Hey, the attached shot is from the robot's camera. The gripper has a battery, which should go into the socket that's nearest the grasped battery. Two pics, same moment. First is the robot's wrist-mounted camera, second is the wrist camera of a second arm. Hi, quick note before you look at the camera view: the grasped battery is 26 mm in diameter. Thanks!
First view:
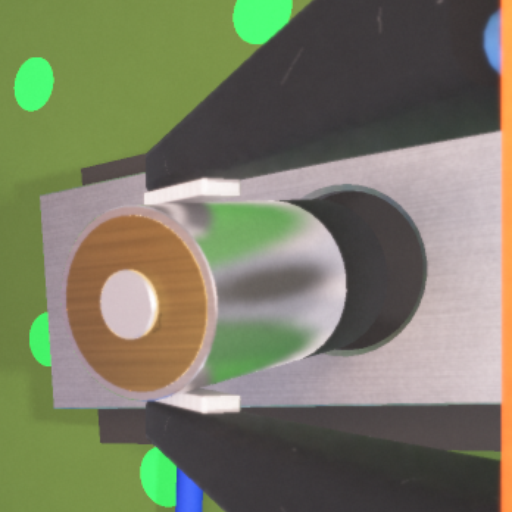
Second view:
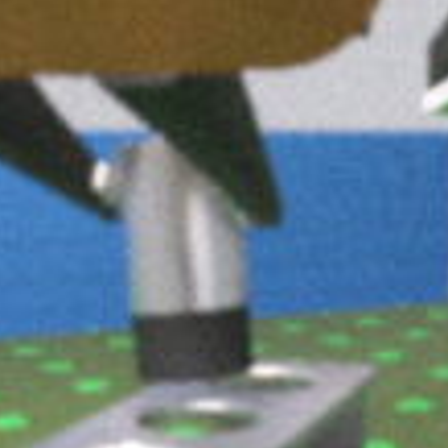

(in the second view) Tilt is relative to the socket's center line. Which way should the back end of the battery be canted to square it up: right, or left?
It should be canted right.

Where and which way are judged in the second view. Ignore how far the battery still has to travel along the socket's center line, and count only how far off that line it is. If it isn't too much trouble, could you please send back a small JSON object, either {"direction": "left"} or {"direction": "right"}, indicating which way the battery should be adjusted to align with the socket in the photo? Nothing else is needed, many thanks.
{"direction": "right"}

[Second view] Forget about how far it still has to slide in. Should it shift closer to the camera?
Yes

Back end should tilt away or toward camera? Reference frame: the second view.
toward
